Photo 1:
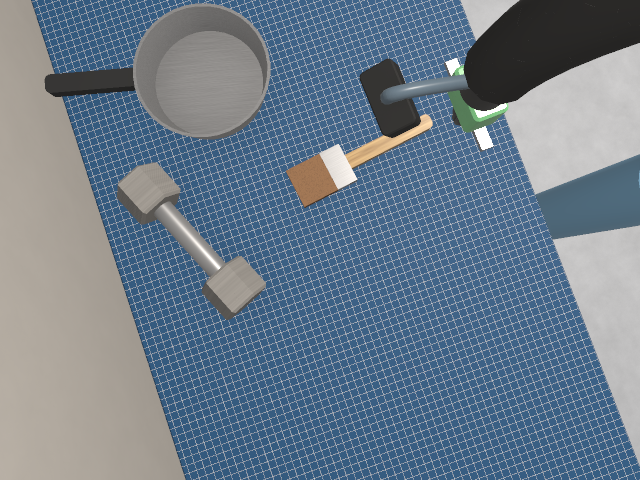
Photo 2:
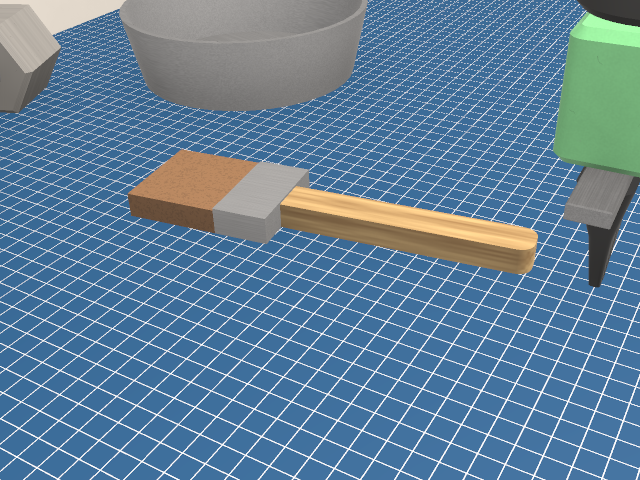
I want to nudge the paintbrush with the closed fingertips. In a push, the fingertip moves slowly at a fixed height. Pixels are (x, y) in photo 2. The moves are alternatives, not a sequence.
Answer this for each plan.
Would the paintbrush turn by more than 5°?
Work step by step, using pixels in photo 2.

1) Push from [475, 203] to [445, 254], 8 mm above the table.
Center of mass: [290, 206]
Looking along the push, its line passes 78 mm left of the center of mass.
Pushing on the left turns it clockwise.
Answer: Yes.

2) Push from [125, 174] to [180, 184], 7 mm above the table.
Center of mass: [290, 206]
The line of the push goes through the center of mass.
That leaves almost no lever to turn it.
Answer: No.
